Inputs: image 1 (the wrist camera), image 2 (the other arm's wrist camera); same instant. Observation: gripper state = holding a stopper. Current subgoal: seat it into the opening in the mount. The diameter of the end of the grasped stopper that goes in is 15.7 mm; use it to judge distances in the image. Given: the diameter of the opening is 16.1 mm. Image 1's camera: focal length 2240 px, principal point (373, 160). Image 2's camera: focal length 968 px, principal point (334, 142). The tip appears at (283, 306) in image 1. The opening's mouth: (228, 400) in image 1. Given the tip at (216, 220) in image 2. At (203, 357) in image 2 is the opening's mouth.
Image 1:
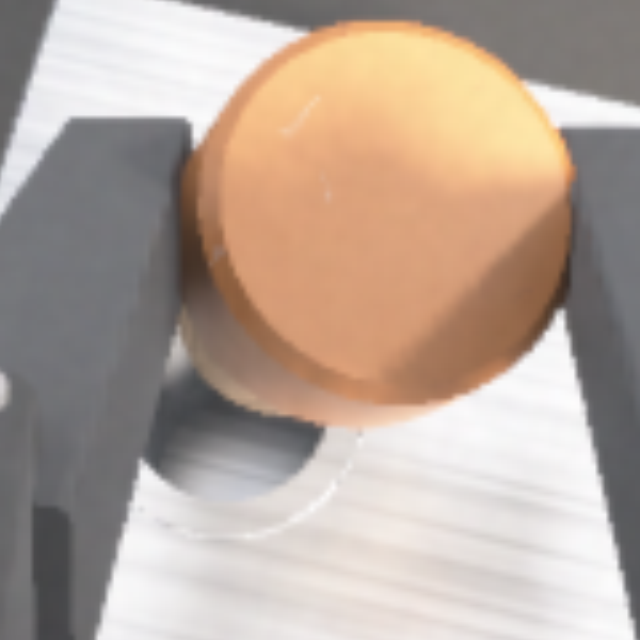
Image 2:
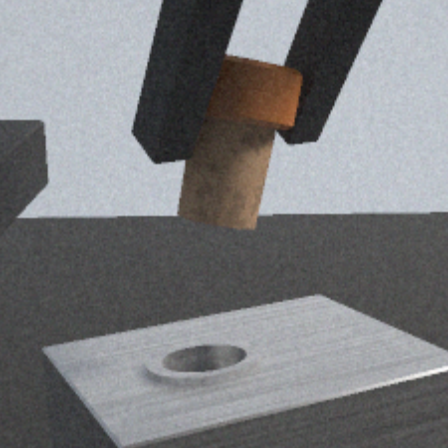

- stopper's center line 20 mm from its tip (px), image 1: (353, 244)
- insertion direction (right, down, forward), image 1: [-0.01, 0.35, 0.94]
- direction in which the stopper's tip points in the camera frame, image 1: [-0.24, 0.24, 0.94]
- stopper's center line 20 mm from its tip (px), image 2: (236, 116)
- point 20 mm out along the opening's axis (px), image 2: (195, 252)
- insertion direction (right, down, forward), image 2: [0.06, 0.99, 0.10]
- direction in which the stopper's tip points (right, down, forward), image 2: [-0.19, 0.98, 0.01]
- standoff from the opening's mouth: 25 mm
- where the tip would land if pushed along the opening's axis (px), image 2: (226, 350)
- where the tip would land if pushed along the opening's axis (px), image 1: (293, 398)
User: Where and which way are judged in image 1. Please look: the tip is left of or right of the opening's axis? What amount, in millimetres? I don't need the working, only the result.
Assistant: 5 mm right
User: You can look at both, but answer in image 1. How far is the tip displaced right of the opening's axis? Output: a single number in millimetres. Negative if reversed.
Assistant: 5
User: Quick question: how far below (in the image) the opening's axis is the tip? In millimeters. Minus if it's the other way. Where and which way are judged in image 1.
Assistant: 0
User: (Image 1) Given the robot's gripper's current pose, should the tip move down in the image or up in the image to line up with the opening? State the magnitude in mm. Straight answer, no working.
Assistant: 0 mm
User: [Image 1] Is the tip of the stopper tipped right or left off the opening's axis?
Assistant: left
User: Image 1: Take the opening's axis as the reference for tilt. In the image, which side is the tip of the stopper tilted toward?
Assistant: Left
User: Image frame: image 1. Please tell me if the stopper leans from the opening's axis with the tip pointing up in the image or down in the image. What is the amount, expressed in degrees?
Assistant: 5.8 deg up
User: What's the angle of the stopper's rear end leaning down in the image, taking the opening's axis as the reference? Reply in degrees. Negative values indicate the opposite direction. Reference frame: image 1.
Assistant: 5.8
